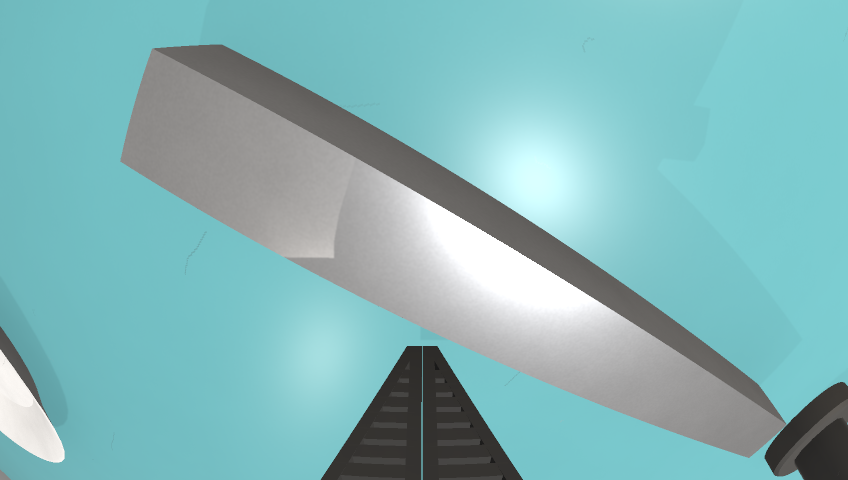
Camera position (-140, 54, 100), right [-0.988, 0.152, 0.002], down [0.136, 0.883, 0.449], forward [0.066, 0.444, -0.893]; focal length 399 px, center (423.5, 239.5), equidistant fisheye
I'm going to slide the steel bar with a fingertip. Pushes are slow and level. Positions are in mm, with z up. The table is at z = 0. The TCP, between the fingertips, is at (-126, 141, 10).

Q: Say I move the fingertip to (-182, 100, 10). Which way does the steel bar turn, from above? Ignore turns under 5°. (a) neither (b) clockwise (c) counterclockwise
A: b

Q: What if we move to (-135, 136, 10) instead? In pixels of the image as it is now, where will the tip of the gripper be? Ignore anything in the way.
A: (449, 348)

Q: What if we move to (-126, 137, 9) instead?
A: (420, 351)
